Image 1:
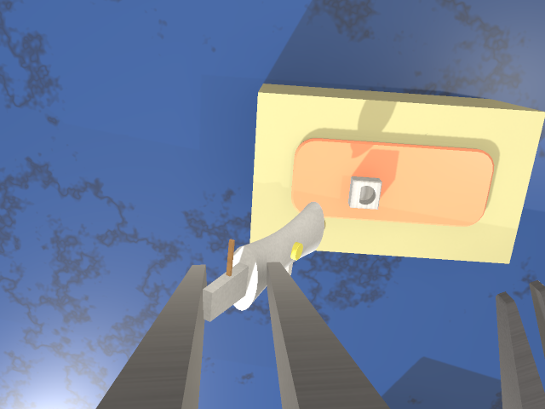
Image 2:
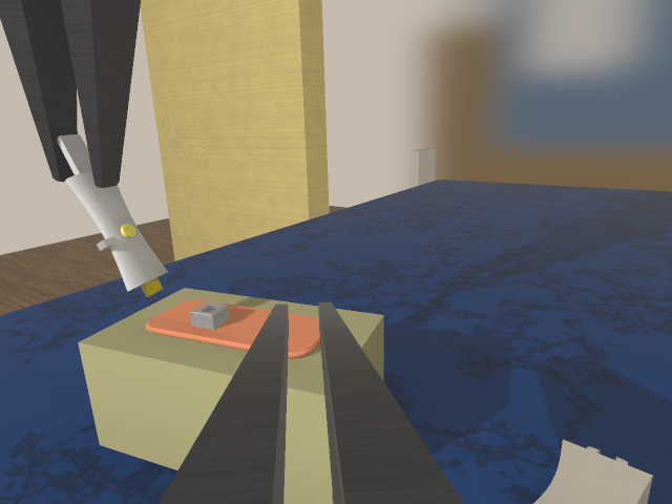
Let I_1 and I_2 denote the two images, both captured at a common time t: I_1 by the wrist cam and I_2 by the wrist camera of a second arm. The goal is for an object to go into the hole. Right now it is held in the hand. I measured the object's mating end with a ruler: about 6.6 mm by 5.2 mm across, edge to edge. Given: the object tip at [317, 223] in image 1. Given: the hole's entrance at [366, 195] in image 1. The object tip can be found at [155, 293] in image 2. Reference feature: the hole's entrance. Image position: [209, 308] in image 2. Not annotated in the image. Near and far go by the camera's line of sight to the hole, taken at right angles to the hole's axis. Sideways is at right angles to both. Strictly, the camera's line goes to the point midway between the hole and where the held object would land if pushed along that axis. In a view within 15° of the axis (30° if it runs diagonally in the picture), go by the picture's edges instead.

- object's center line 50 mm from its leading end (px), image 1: [241, 279]
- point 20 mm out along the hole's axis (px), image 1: [376, 213]
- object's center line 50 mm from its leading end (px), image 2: [88, 174]
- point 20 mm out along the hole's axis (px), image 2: [203, 259]
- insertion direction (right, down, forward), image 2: [0.03, 0.96, 0.28]
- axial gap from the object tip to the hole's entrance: 7.7 mm
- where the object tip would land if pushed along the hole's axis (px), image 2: [158, 311]
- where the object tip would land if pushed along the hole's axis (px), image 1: [315, 215]

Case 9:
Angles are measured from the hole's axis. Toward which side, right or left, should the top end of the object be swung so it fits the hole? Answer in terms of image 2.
right

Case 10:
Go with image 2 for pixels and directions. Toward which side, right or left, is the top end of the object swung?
left

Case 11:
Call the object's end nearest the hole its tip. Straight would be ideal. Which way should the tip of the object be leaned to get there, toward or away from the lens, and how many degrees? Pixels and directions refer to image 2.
Away from the lens, 18.5°
